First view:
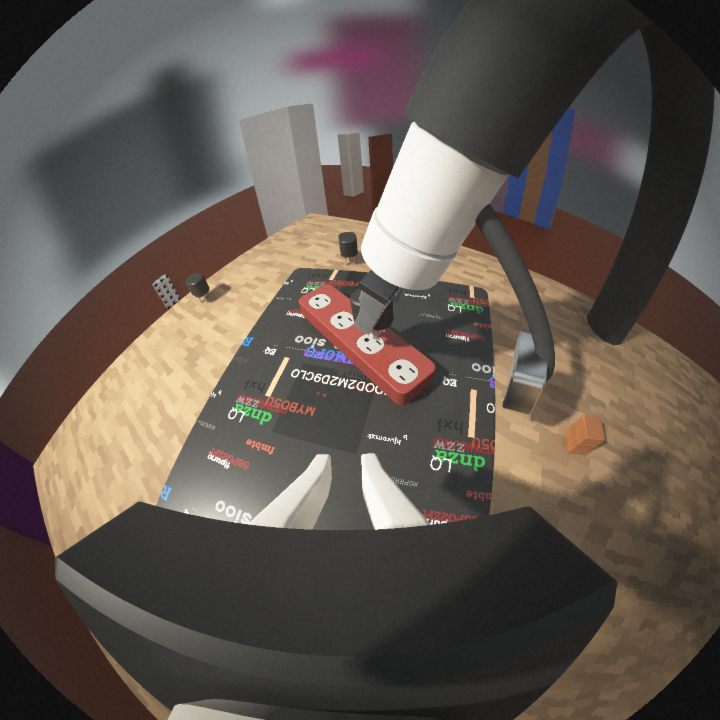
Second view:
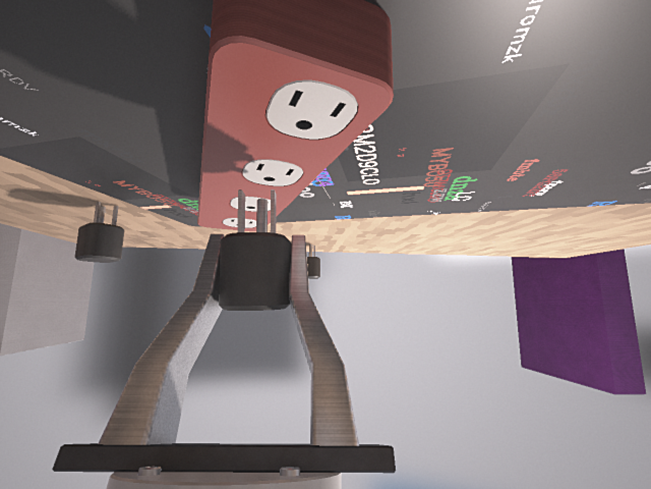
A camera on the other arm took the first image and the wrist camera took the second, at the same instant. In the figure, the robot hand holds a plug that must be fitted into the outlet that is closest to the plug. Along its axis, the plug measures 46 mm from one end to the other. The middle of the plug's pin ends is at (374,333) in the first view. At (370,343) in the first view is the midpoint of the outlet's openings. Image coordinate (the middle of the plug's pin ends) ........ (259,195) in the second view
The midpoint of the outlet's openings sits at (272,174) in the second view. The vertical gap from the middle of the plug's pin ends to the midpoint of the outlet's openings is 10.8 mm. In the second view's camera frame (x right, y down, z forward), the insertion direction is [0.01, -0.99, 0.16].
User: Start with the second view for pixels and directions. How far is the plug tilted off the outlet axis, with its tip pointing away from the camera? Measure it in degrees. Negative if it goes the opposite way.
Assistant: -2
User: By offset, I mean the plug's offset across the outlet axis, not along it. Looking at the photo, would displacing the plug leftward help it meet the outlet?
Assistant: No
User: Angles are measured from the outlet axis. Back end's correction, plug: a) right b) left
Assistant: b
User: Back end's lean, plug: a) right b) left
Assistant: a
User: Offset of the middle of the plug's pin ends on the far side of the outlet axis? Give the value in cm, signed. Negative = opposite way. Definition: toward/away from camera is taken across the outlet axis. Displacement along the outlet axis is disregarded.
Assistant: -0.22
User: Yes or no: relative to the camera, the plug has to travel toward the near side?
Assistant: No
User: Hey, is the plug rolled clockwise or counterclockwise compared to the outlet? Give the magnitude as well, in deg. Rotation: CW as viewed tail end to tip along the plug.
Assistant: counterclockwise, 21°
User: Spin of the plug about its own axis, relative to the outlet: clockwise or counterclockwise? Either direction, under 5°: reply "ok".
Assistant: counterclockwise
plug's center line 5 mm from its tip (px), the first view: (374,330)
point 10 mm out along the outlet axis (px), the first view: (370,336)
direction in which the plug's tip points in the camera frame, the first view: [0.11, 0.62, 0.77]
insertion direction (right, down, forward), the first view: [0.07, 0.63, 0.78]
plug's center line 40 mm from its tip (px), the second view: (258,291)
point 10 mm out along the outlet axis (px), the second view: (271,196)
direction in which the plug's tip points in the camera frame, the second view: [-0.01, -0.99, 0.13]
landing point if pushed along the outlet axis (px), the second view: (261,171)
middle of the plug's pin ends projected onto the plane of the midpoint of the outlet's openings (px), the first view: (375,341)
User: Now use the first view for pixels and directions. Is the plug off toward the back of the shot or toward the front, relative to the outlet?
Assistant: Toward the back
